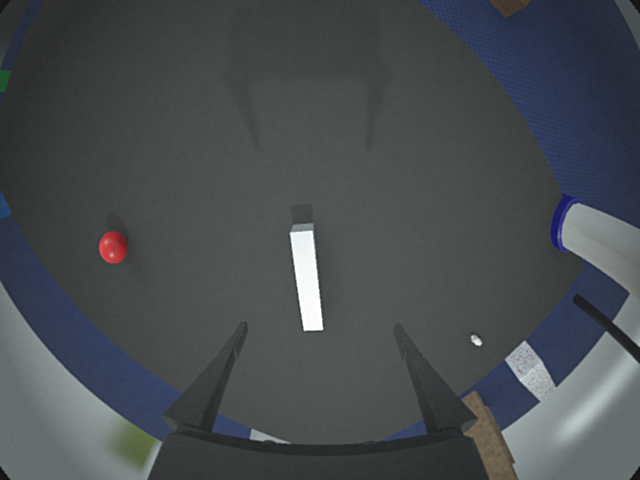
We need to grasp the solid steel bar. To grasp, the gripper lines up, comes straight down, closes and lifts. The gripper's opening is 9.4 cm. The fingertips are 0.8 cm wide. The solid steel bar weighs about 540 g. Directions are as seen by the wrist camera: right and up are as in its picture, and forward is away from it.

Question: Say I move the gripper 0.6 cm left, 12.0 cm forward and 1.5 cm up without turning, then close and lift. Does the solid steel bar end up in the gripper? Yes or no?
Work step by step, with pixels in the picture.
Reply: Open fingertips: [272, 276] and [357, 277]
Their height above the table: 1.3 cm
Way in: clear.
The fingers overlap it by 1.3 cm from their tips.
Width at the pads: 2.1 cm
Once gripped, the pads press on it head-on.
Weight: about 540 g
Center of mass: [308, 280], 0.4 cm horizontally from the middle of where it's gripped
The pads can hold that.
Answer: Yes

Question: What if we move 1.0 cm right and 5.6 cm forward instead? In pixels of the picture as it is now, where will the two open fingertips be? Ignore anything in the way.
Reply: [277, 304] and [386, 304]

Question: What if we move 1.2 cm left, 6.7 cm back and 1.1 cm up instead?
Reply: [175, 349] and [415, 359]
